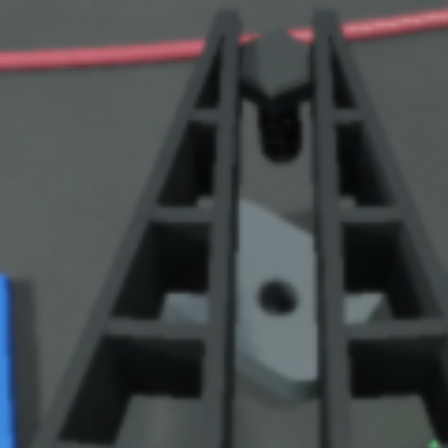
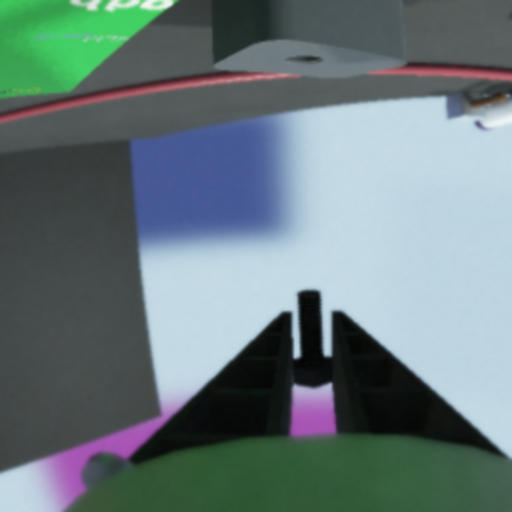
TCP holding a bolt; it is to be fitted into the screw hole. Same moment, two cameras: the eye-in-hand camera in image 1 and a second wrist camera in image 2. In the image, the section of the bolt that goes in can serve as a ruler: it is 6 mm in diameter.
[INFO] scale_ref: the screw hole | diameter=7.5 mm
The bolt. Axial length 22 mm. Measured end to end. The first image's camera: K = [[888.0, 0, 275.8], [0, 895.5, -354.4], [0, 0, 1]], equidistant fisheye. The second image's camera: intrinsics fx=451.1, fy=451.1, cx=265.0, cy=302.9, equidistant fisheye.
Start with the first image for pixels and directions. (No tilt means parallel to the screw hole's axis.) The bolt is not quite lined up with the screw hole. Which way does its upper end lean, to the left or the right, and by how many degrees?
To the left, 2°
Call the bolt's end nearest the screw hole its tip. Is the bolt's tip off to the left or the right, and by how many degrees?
The right, 2°
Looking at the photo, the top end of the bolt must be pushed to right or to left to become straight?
right
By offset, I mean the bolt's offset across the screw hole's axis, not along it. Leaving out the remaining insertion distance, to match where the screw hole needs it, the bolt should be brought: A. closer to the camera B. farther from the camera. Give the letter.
A
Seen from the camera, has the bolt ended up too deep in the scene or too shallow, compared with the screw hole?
Too deep
